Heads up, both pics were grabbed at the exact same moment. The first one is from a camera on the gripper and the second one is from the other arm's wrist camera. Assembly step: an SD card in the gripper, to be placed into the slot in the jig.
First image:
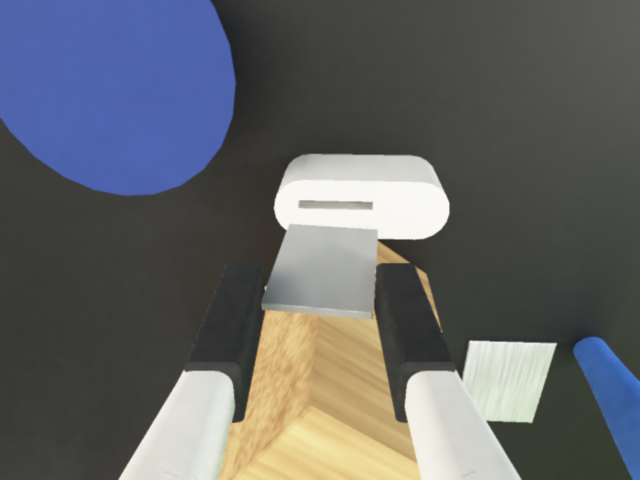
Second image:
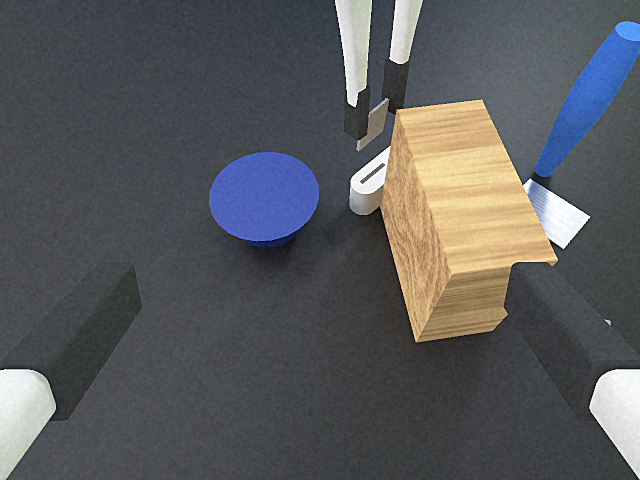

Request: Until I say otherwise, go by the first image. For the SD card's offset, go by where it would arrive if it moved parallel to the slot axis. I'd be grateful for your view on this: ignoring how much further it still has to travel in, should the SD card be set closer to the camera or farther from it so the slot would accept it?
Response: farther

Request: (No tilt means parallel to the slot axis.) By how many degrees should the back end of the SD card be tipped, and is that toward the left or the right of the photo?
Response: 4.5°, toward the right.

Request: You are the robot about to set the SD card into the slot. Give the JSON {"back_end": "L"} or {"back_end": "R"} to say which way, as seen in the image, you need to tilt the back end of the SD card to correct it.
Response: {"back_end": "R"}

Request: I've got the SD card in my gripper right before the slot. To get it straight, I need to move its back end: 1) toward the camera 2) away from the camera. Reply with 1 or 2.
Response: 1

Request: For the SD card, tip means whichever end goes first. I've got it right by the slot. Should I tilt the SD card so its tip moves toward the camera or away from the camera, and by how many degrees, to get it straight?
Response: Tip away from the camera, 6.3°
